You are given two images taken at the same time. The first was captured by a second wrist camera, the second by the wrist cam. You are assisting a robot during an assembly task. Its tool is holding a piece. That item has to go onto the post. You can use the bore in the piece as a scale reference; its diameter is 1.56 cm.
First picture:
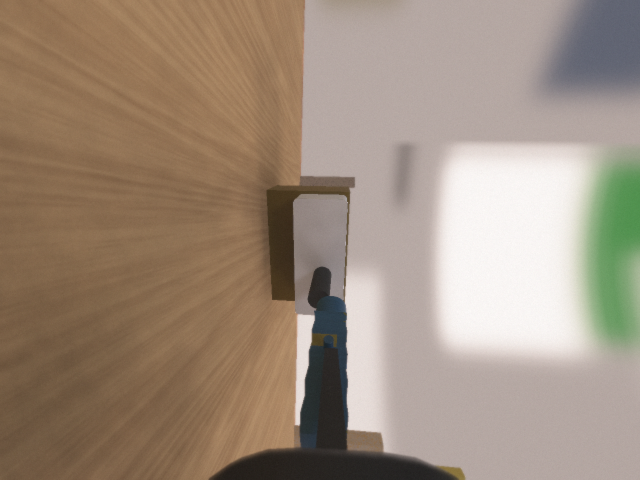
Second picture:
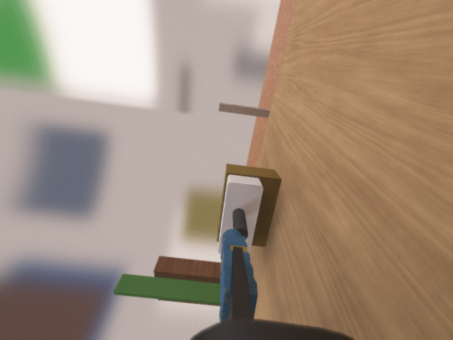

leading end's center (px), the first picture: (331, 306)
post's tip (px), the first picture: (318, 299)
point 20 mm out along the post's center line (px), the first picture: (315, 317)
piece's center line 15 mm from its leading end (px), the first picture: (330, 325)
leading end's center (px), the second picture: (231, 238)
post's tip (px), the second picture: (240, 234)
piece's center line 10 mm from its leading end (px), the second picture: (232, 243)
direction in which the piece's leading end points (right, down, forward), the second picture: [-0.02, -0.13, 0.99]
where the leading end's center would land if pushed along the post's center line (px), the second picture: (231, 233)
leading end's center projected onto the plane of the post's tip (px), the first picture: (331, 300)
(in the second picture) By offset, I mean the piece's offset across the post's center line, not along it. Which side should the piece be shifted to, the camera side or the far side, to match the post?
The far side, 2.1 mm.
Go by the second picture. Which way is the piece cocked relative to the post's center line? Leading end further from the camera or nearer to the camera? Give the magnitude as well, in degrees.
11° further
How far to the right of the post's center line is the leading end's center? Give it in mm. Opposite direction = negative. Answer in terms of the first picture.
8.9
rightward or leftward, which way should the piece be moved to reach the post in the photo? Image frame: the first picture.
leftward
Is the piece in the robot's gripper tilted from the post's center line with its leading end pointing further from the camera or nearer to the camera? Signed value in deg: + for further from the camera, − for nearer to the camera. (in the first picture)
-11
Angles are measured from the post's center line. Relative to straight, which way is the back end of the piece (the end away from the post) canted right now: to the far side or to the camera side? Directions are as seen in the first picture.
Far side
